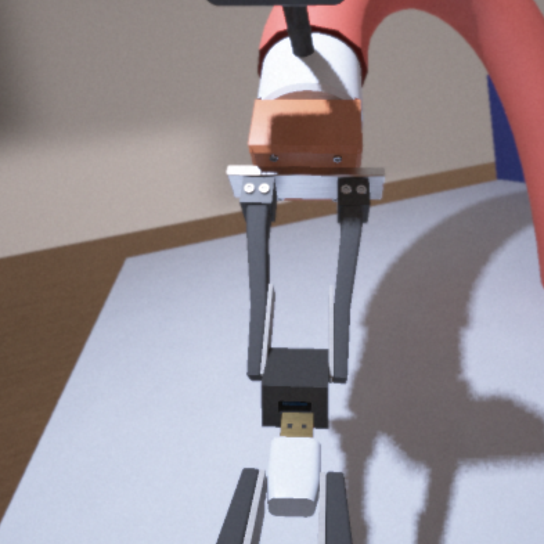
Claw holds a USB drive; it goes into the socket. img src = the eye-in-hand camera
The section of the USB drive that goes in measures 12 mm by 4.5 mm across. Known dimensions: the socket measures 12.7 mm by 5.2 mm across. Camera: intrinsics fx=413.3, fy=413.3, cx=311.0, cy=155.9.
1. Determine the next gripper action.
Swing the USB drive's back end 9° closer to the camera, pivoting on its tip. Move the USB drive 2 mm left and 2 mm closer to the camera. Then push it straight in.
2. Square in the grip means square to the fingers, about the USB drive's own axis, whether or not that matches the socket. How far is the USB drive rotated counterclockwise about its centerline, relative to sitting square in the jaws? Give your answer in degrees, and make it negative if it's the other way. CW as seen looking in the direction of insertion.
0
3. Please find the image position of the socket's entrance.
(294, 407)
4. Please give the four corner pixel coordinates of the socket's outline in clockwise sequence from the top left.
(278, 400), (311, 401), (311, 414), (278, 412)
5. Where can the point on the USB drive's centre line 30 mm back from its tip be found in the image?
(291, 504)
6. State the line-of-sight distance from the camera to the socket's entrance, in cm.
18.6 cm
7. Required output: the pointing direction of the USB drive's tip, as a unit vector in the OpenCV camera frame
[0.03, -0.31, 0.95]
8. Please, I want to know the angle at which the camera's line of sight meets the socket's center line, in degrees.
41°
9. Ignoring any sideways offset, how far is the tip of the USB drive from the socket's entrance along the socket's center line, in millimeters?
2 mm
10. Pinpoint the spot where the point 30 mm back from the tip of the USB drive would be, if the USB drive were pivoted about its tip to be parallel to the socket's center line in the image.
(290, 492)
